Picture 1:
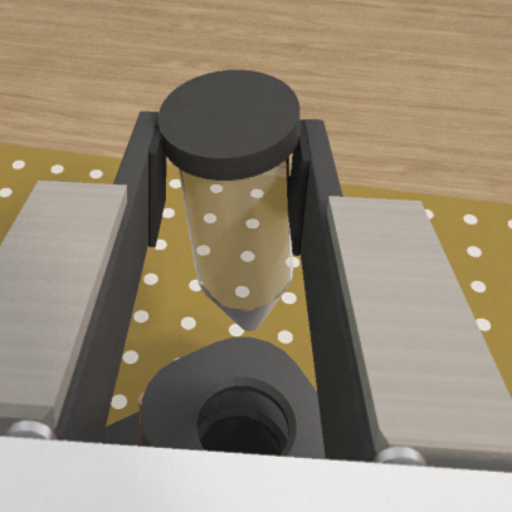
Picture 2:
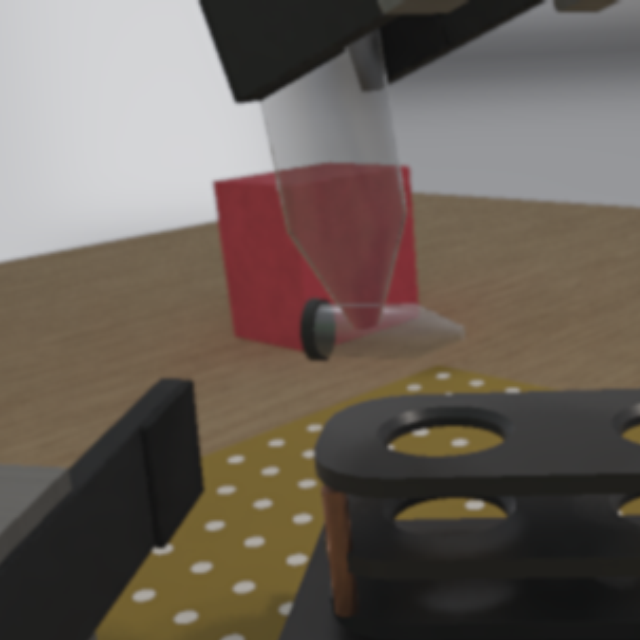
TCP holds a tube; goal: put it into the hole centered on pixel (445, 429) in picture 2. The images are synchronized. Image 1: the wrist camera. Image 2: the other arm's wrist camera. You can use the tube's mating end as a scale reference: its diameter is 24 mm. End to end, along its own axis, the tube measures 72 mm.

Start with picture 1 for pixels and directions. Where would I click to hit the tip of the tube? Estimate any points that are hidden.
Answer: (249, 321)
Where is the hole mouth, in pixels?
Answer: (243, 423)
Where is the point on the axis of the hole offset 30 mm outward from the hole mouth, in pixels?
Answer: (249, 363)
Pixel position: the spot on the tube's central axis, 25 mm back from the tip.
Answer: (243, 261)
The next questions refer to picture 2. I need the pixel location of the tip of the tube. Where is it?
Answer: (366, 324)
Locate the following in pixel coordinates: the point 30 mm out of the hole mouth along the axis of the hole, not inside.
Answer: (437, 285)
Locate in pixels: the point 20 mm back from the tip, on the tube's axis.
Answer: (348, 229)
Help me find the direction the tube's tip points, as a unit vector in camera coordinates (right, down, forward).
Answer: [0.13, 0.85, 0.50]
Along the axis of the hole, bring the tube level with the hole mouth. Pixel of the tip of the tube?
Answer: (374, 414)
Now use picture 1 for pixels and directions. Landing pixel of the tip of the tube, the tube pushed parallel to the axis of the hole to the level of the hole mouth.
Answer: (245, 362)
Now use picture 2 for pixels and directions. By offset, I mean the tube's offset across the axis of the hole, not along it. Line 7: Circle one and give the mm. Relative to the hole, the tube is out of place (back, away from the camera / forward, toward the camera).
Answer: Back, away from the camera, 12.1 mm
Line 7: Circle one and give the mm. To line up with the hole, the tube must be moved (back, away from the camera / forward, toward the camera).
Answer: Forward, toward the camera, 12.1 mm
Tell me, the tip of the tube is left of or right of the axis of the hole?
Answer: Left
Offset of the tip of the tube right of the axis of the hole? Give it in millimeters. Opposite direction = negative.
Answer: -14.9
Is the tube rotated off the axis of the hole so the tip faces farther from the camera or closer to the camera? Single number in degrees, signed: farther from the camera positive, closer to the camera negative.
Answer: 5
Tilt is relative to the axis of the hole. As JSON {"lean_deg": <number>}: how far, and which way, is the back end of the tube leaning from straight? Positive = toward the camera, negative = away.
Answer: {"lean_deg": 5}
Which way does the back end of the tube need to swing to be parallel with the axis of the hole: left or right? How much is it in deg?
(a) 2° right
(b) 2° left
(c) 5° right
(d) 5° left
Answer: c
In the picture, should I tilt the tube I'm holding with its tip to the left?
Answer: Yes
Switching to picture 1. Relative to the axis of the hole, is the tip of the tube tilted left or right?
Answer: Right
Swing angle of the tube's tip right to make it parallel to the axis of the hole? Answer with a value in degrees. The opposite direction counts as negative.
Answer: -7
